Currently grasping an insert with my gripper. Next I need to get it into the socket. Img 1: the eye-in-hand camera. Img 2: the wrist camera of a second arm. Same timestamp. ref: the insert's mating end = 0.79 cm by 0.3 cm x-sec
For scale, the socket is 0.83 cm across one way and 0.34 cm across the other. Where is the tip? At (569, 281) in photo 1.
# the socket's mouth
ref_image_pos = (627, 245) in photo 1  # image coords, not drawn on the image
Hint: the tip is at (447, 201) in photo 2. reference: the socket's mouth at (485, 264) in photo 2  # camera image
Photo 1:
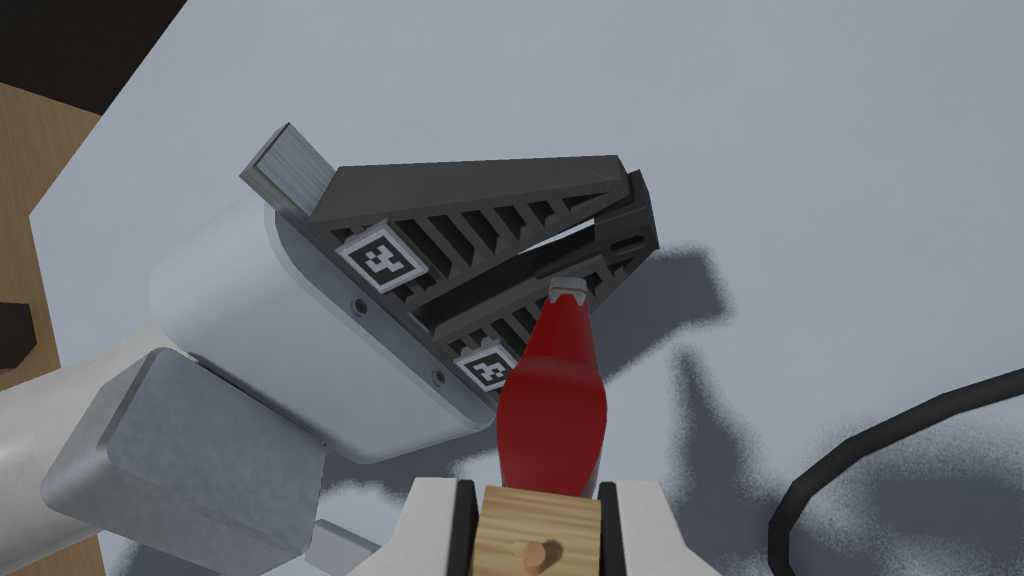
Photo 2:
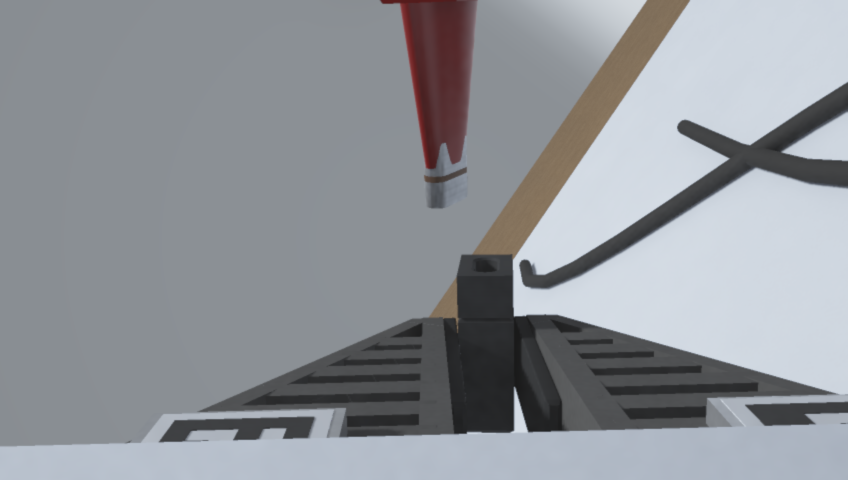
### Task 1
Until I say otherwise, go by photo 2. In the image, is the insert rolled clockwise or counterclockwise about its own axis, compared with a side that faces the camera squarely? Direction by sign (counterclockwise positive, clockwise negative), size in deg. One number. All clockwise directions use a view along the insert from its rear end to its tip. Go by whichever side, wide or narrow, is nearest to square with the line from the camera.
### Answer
-30
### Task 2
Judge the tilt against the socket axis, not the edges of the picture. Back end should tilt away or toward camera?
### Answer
away
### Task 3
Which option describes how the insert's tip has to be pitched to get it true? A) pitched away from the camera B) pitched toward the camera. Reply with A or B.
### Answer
B
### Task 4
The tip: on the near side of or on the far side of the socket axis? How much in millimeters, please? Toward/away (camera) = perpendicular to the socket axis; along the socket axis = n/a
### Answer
near side, 12.5 mm
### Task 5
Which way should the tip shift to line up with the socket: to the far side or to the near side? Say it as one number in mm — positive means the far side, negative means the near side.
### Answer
12.5
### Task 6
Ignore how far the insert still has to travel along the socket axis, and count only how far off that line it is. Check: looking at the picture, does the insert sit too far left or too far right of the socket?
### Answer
Too far left
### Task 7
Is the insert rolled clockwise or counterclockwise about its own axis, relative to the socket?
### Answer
clockwise
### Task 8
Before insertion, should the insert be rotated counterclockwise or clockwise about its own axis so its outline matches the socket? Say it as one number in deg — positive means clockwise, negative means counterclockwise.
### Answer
-25
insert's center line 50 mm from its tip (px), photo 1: (543, 507)
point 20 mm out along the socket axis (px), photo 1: (635, 306)
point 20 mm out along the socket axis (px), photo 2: (483, 127)
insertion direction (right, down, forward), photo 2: [0.03, 0.98, 0.21]
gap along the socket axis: 11.6 mm
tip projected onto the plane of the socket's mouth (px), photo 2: (449, 288)
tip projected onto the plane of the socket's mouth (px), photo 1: (569, 248)
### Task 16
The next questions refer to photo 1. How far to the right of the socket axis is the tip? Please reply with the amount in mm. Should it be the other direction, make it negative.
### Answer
-13.5
